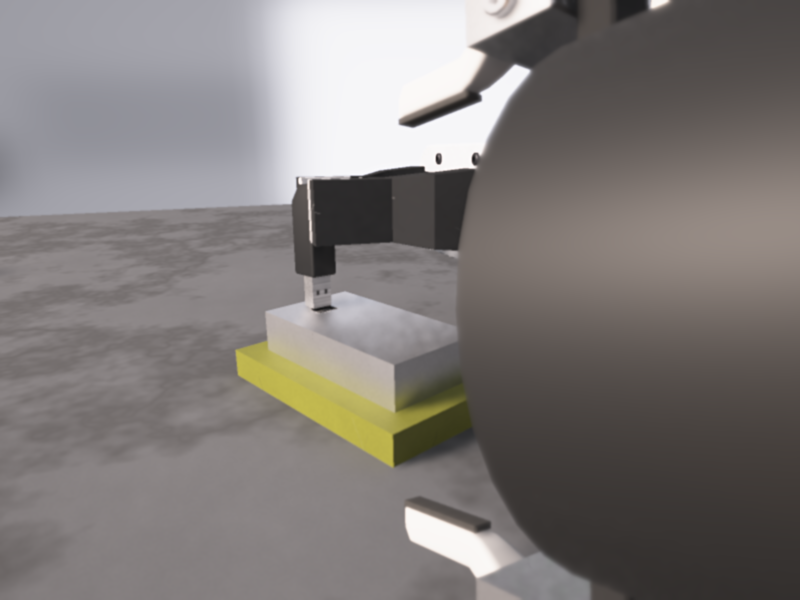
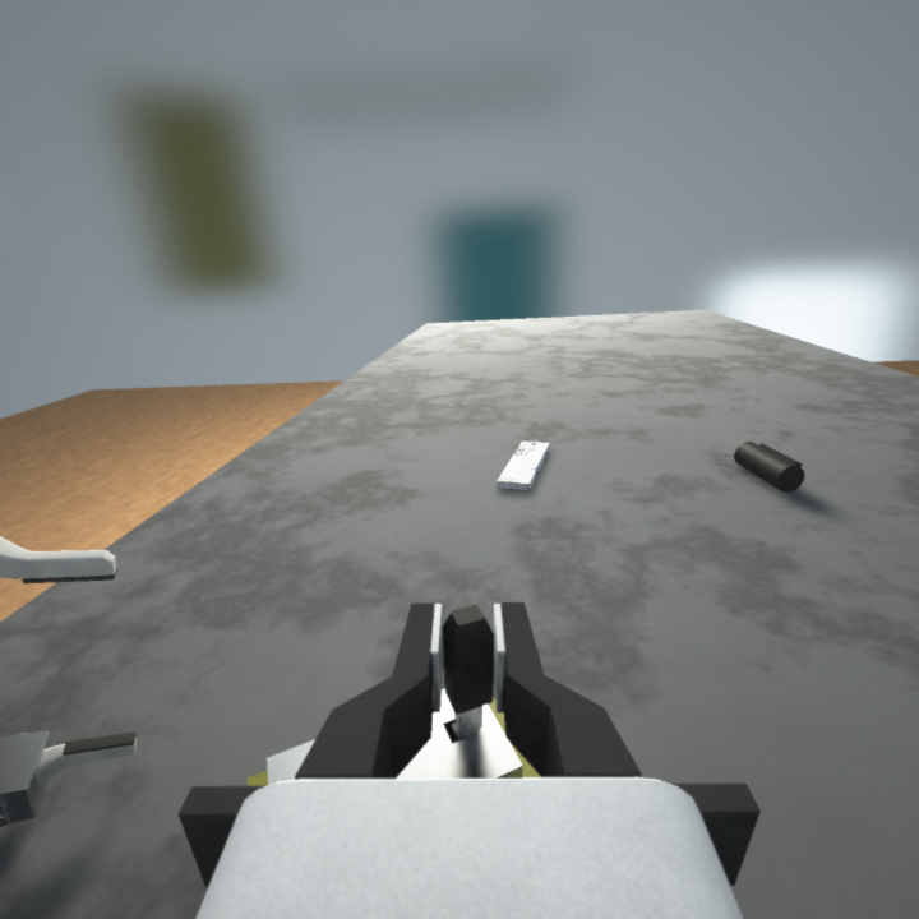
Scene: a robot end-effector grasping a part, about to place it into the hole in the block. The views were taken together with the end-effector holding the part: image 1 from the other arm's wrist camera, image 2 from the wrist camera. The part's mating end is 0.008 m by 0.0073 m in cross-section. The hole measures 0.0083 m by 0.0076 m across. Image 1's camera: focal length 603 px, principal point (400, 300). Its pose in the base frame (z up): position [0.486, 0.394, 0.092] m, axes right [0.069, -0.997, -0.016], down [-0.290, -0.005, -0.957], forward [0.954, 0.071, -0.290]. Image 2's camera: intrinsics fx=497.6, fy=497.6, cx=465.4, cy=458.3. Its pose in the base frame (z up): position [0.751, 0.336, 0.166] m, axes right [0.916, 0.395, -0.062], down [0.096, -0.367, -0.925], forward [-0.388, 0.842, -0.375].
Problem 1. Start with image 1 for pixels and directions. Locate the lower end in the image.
(317, 305)
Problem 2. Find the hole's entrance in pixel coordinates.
(323, 308)
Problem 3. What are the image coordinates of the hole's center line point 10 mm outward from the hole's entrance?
(321, 282)
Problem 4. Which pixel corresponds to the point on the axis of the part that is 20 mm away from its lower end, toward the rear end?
(314, 252)
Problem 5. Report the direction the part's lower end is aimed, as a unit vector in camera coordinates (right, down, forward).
[0.01, 0.97, 0.24]
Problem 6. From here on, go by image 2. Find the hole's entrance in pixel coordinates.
(458, 729)
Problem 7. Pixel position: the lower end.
(469, 723)
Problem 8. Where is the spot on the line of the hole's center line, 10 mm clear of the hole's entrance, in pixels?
(455, 706)
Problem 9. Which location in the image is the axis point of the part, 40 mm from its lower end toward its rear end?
(467, 626)
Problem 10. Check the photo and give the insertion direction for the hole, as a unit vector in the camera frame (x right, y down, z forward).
[0.06, 0.93, 0.37]
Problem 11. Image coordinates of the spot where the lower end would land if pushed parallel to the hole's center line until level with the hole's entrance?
(469, 724)
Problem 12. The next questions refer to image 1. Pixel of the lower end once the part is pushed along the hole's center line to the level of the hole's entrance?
(317, 306)
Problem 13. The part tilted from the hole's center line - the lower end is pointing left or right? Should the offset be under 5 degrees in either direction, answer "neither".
neither
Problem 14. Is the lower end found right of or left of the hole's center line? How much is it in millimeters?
left, 2 mm
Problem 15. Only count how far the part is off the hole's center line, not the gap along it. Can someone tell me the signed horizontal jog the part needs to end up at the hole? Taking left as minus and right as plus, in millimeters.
+2 mm
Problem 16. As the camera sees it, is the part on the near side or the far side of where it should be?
the far side
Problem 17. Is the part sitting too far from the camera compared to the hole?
Yes
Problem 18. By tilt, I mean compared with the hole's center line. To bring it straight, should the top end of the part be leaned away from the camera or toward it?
Lean it 3 degrees toward the camera.
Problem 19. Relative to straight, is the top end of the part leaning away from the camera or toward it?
It leans 3 degrees away from the camera.
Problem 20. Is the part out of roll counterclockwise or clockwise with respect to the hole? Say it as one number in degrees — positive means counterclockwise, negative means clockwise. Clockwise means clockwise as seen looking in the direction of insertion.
-2
